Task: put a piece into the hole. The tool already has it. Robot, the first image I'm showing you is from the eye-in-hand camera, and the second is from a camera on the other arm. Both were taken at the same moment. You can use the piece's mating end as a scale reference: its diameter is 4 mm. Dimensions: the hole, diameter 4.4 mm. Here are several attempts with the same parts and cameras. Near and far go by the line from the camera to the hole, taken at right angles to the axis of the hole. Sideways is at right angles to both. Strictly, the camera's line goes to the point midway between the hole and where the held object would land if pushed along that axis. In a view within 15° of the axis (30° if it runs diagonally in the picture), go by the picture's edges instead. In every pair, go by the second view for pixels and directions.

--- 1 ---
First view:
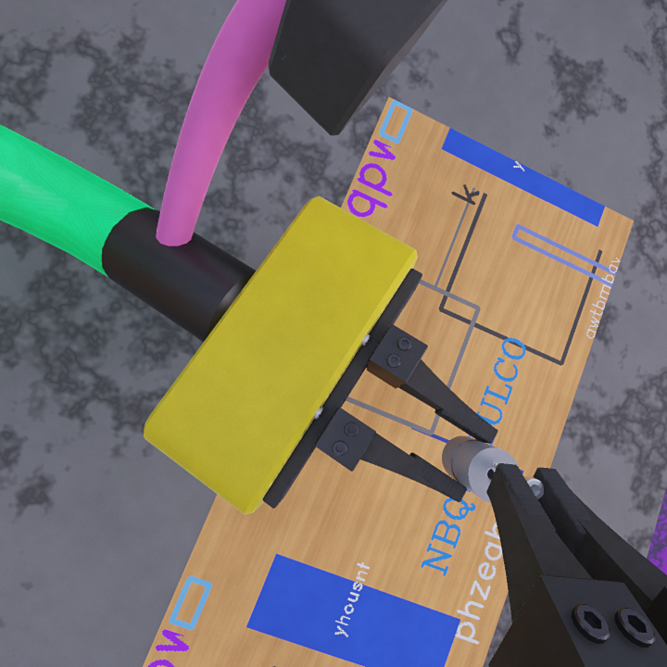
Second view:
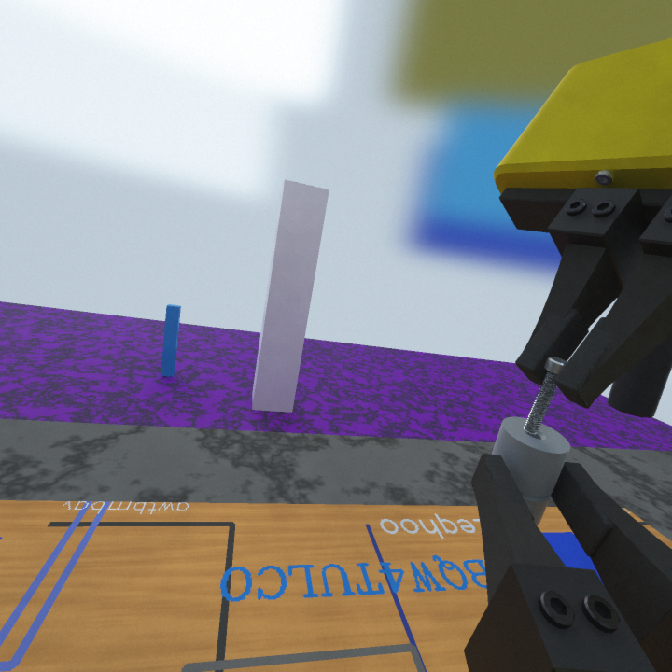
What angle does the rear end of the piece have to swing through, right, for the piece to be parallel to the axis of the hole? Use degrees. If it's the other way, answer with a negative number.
-2
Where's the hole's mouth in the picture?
[535, 433]
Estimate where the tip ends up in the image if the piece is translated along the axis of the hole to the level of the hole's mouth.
[528, 434]

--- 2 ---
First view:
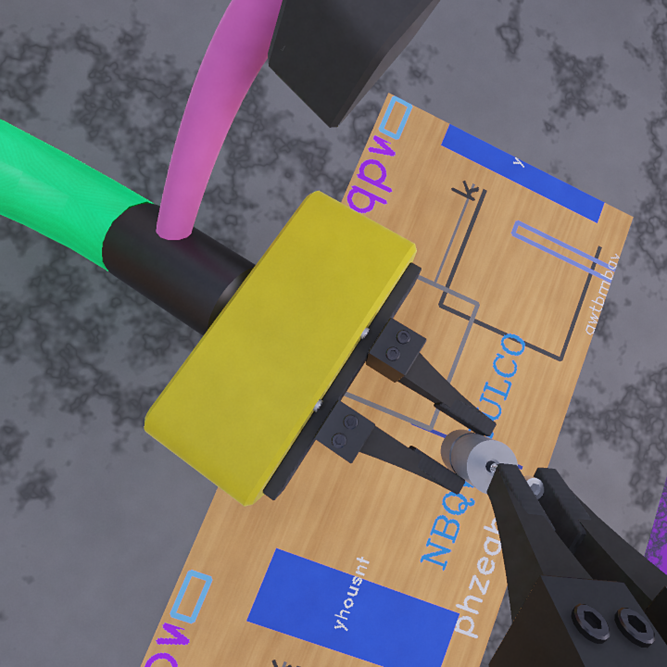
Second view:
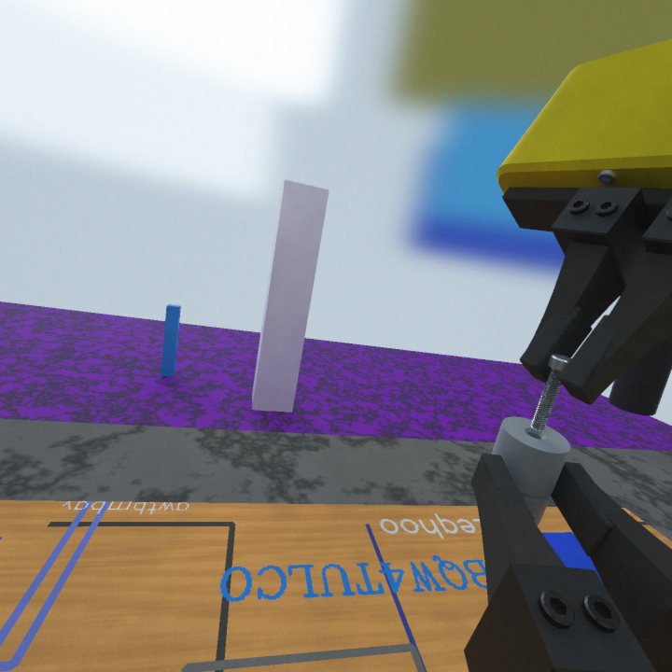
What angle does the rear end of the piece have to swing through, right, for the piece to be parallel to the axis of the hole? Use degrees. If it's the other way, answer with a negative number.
0
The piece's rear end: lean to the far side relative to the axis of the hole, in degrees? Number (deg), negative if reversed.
0
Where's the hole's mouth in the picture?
[535, 433]
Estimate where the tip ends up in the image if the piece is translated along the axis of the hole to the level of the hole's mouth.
[535, 433]

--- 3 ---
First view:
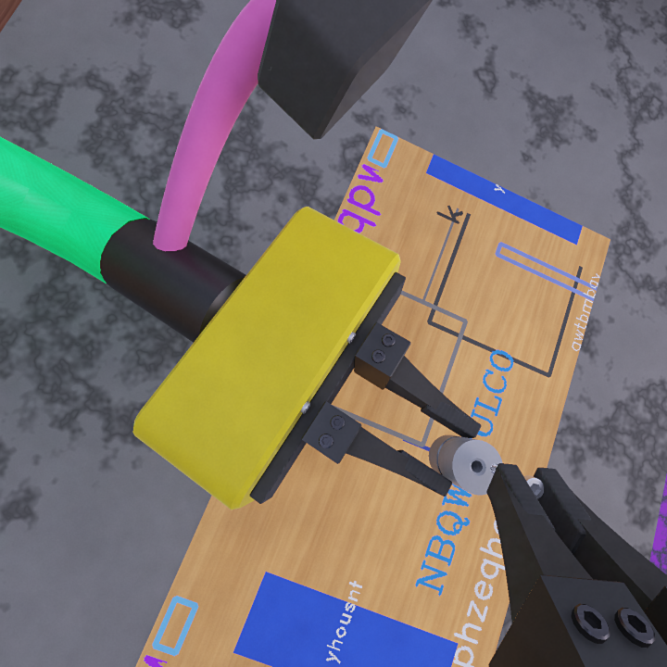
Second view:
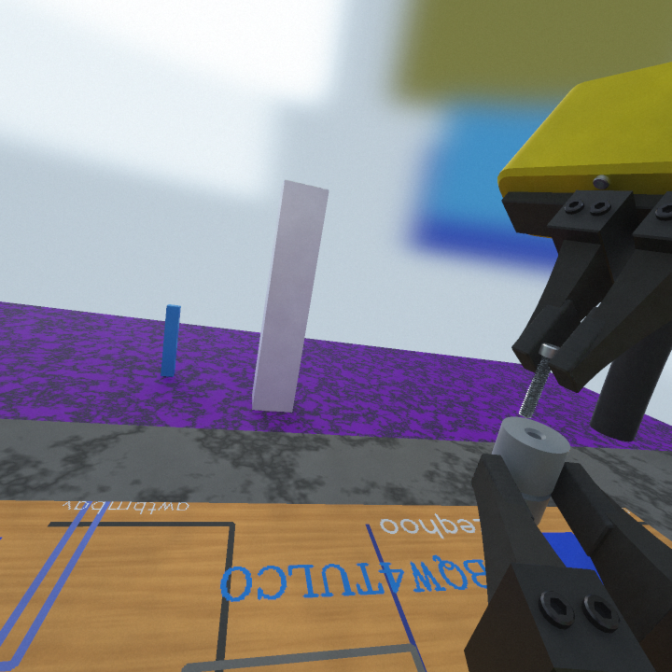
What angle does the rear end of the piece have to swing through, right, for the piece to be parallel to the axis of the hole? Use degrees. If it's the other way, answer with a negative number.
-2
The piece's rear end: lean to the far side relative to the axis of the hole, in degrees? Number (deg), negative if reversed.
+4
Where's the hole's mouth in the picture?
[535, 433]
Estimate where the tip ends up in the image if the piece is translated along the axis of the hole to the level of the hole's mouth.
[521, 425]

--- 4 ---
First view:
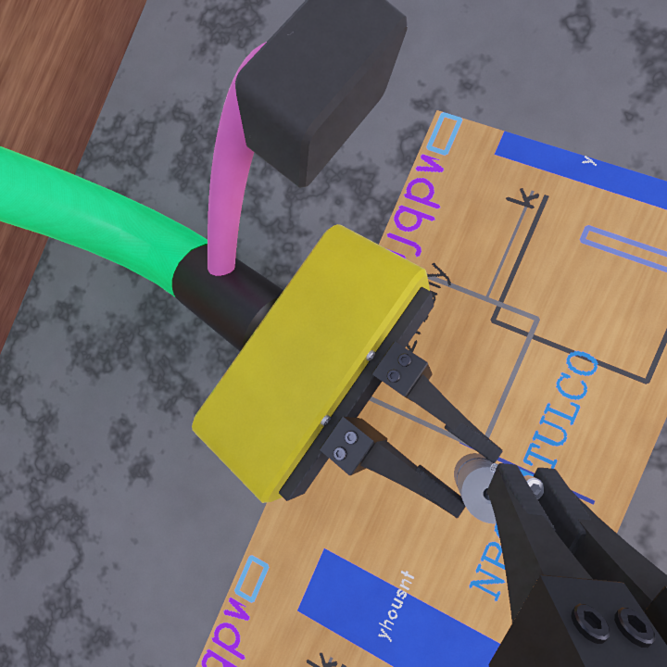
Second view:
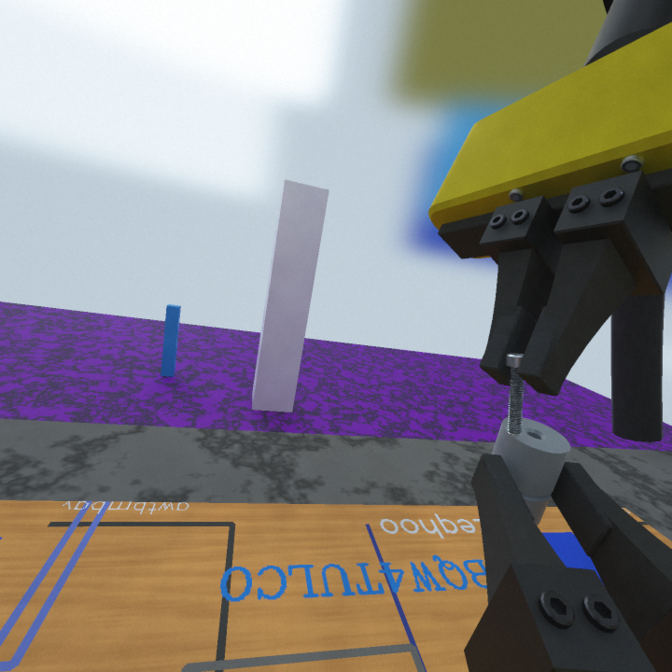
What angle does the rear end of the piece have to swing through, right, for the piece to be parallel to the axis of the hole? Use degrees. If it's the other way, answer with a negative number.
+14
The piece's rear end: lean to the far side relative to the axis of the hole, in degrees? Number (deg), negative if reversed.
+7
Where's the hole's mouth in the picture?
[535, 433]
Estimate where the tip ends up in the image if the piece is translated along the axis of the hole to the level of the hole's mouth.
[513, 436]

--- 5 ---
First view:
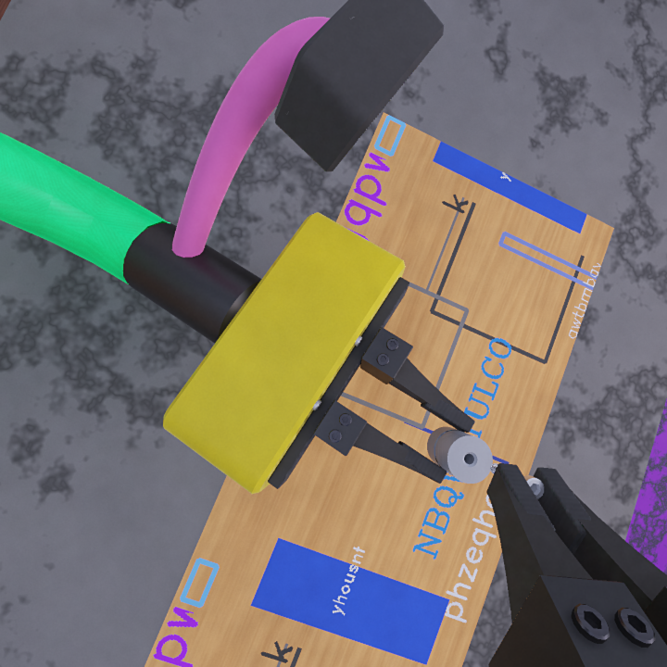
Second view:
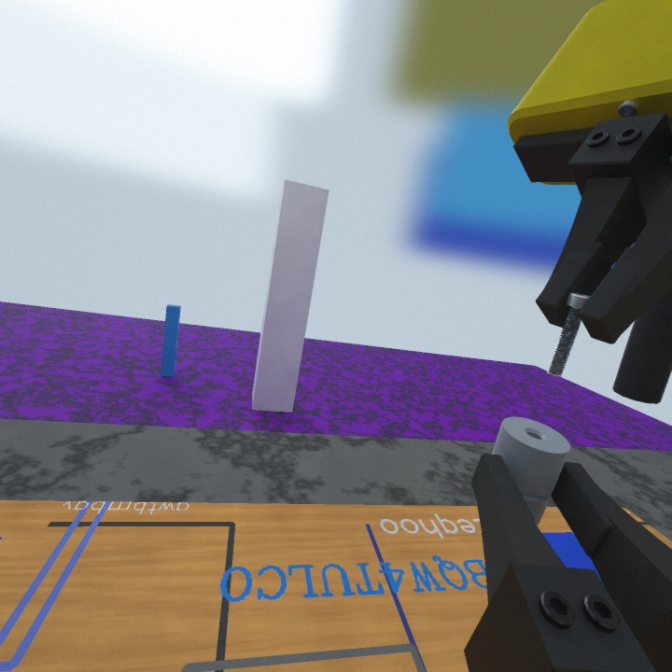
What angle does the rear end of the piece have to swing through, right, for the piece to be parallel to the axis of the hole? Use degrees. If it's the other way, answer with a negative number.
0
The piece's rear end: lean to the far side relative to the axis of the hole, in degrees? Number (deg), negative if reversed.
0
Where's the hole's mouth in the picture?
[535, 433]
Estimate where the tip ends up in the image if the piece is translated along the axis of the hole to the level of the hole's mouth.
[531, 433]

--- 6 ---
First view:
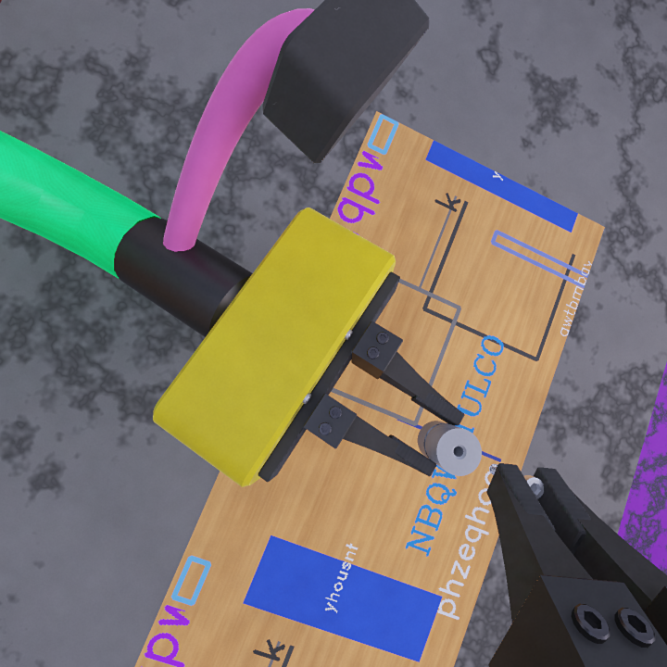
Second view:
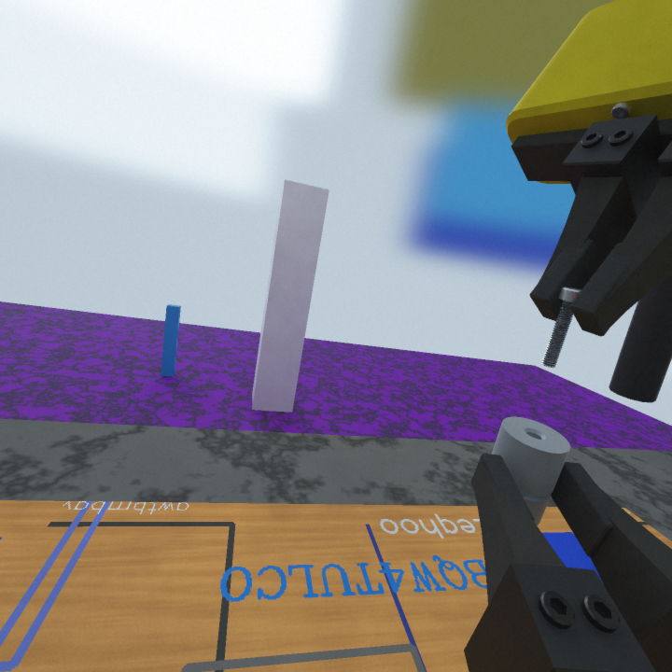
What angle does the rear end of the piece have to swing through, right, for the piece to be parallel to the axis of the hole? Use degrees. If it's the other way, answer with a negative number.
+1
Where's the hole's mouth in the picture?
[535, 433]
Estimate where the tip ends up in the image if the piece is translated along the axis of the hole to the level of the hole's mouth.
[526, 425]
